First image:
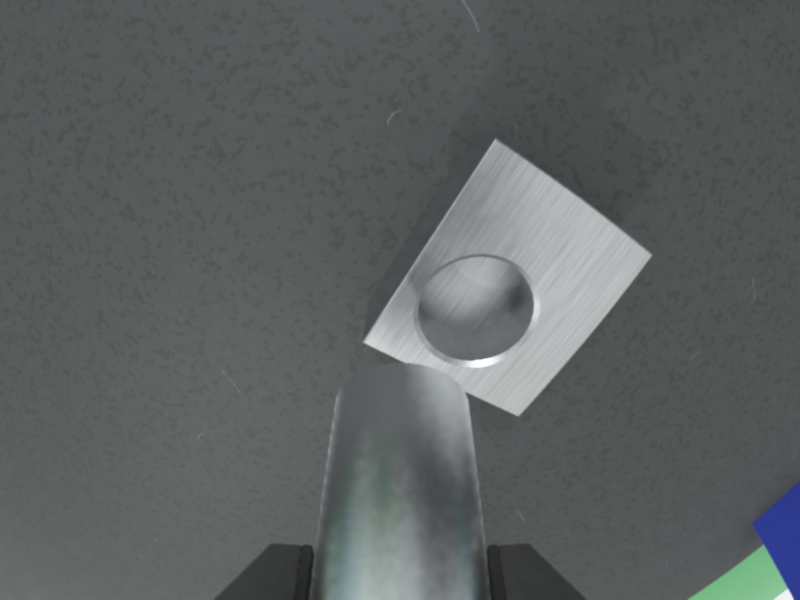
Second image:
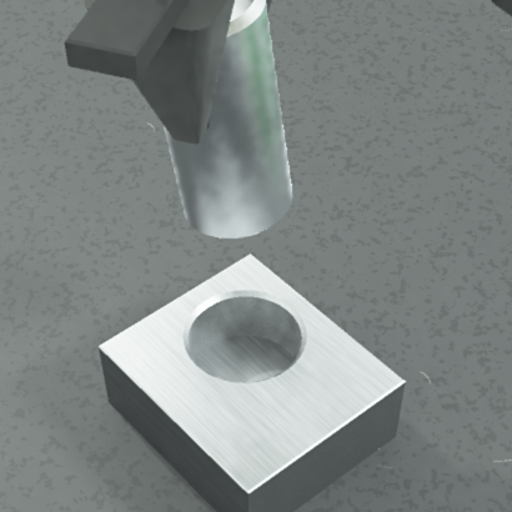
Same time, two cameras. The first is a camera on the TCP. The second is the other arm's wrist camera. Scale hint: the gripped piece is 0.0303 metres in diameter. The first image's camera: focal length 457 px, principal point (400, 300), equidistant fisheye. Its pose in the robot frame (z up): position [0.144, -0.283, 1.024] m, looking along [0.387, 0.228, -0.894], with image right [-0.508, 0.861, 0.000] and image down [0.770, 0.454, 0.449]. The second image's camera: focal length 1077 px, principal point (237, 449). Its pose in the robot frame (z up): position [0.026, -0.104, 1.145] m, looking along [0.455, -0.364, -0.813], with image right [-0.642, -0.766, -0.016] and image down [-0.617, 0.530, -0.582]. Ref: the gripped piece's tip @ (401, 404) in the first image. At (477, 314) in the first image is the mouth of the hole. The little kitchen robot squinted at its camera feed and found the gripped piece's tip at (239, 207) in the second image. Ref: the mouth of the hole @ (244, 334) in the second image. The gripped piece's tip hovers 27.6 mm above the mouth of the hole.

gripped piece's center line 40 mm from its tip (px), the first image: (400, 569)
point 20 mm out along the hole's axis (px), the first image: (490, 354)
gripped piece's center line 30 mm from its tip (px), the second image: (221, 113)
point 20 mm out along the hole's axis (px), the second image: (244, 285)
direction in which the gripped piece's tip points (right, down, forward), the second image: [0.15, 0.62, 0.77]
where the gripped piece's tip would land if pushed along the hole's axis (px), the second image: (240, 278)
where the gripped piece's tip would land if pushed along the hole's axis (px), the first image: (401, 341)
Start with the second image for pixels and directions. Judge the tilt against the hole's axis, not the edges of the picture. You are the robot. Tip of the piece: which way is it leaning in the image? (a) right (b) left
a
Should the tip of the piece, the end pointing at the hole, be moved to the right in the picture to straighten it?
No
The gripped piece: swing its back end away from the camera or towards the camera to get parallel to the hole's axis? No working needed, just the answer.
towards
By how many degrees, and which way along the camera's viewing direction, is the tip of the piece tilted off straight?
3° toward the camera
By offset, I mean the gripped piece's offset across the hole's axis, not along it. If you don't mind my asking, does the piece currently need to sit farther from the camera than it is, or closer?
closer
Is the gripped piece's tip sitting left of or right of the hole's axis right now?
left
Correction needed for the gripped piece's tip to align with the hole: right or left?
right
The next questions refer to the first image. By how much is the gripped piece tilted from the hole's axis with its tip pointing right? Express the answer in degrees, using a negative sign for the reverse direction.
+2
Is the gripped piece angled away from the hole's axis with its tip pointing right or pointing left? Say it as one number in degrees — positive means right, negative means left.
+2
